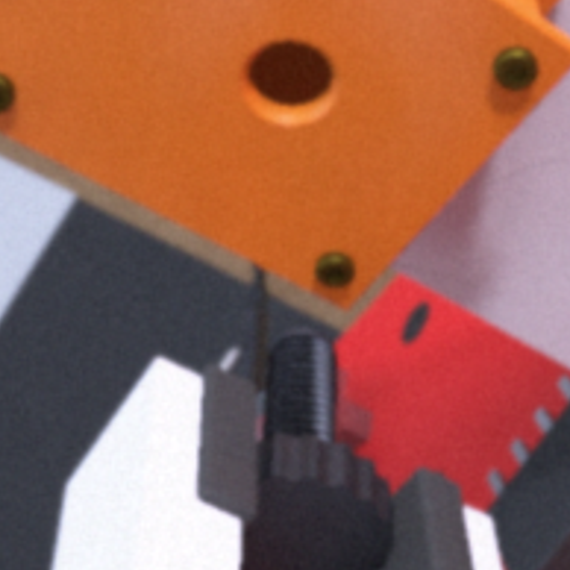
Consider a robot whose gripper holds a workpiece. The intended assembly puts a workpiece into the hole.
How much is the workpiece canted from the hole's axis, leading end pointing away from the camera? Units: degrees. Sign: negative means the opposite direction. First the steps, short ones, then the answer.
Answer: Leading end at (302,353)
20 mm back along its center line: (296,487)
If it were straight, that would be at (295,491)
The difference has a component of 4.6 px towards the camera
At about 6.41 px/mm, that's 4.6 / 6.41 = 0.7 mm
Its back end leans asin(0.7 / 20) = 2° that way, so its leading end points away from the camera
=> 2
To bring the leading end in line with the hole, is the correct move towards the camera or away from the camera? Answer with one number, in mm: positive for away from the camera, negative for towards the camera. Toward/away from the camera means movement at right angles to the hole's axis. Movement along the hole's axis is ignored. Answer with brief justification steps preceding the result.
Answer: Leading end at (302,353), hole at (289,82)
Gap along the axis ≈ 16.9 mm
Pushed straight in, it lands at (308,257)
Its miss has a component of 173.5 px away from the camera
Scale that way ≈ 7.04 px/mm
Offset = 173.5 / 7.04 = 24.6 mm
=> -24.6
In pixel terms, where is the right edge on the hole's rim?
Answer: (333,85)
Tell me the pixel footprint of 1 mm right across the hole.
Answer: 9.2
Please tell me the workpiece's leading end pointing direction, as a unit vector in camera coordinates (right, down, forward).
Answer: [0.04, -0.68, 0.73]
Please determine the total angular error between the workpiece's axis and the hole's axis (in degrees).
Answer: 2
